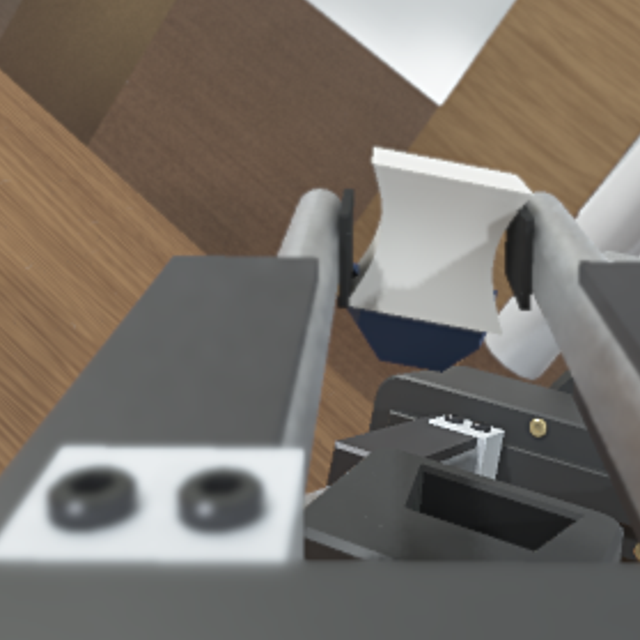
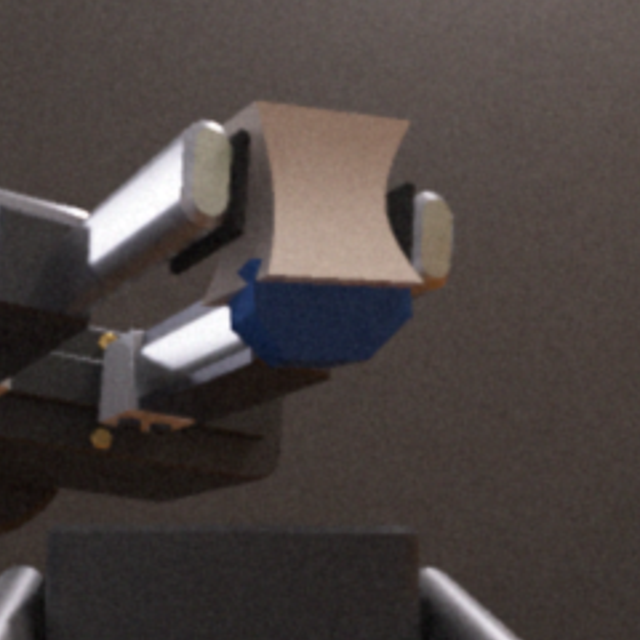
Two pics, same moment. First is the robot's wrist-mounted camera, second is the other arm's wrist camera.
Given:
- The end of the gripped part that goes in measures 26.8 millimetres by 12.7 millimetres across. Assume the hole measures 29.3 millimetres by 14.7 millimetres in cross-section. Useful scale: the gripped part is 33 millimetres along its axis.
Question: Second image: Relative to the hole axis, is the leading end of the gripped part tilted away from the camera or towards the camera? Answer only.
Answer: away

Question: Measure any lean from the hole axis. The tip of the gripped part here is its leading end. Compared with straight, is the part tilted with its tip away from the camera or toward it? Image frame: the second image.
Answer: It's tilted with its tip away from the camera.

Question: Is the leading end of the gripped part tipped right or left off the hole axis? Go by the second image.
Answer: right

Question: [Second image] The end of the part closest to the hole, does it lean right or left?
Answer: It leans right.

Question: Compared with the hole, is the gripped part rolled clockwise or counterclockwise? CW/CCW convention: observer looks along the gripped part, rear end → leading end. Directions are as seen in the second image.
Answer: counterclockwise

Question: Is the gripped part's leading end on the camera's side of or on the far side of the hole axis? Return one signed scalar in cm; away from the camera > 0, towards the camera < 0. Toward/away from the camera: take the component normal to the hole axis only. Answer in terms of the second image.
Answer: +0.69

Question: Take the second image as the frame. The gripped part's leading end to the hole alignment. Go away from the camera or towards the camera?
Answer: towards
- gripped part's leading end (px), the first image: (409, 359)
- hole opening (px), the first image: (484, 507)
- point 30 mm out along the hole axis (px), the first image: (504, 341)
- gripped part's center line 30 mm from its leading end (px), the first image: (444, 189)
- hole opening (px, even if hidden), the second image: (216, 530)
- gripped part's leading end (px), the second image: (314, 364)
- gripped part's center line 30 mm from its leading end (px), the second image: (299, 159)
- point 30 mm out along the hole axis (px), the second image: (216, 317)
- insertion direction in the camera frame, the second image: [0.00, 1.00, -0.08]
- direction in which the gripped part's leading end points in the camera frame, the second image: [0.07, 1.00, -0.02]
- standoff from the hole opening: 2.47 cm
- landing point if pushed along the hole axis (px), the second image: (315, 533)
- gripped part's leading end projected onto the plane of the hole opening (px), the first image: (395, 495)
